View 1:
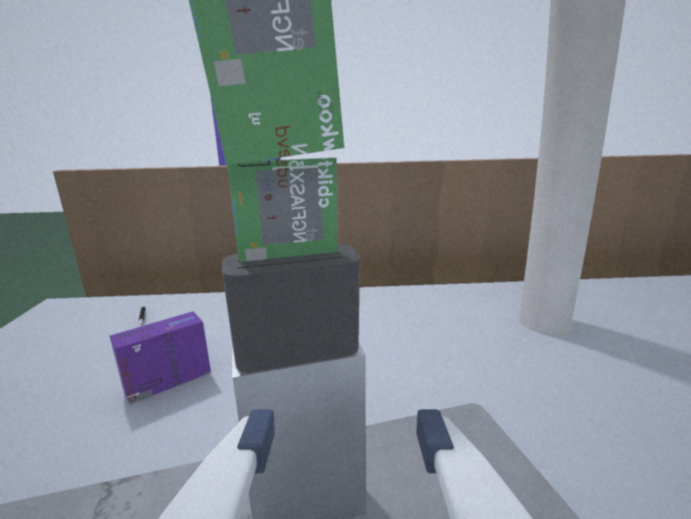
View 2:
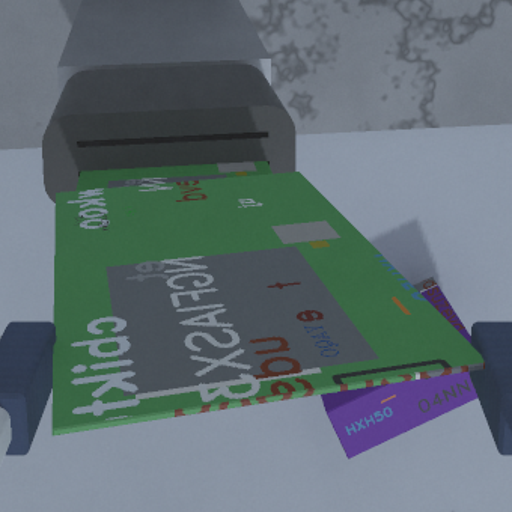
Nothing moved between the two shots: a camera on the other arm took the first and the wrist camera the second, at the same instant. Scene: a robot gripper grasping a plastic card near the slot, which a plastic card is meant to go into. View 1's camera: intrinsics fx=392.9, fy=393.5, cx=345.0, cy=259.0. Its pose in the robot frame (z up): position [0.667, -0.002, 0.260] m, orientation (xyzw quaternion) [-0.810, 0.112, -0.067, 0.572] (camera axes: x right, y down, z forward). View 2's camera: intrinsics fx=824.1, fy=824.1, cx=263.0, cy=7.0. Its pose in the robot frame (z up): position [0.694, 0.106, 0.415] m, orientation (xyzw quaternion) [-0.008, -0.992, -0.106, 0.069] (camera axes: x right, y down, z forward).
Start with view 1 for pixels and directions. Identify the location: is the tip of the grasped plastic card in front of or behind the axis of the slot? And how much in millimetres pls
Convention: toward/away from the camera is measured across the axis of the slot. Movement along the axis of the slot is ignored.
7 mm in front

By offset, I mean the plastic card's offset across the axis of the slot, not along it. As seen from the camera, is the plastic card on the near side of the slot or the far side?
near

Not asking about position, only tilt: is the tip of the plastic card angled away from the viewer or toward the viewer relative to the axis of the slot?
away

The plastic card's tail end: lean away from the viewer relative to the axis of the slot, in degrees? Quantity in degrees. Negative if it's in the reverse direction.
-3

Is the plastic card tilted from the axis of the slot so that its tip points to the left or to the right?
right
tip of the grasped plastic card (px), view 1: x=287, y=156
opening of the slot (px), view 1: x=291, y=262
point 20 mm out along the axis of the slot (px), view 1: x=289, y=226
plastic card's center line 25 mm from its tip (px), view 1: x=277, y=97
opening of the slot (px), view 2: x=174, y=139
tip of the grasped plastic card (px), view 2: x=181, y=183
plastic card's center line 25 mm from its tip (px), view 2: x=200, y=222
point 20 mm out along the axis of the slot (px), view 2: x=177, y=161
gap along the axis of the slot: 56 mm
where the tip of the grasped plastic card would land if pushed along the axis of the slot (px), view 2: x=173, y=116
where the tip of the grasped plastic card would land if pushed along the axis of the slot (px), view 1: x=293, y=267
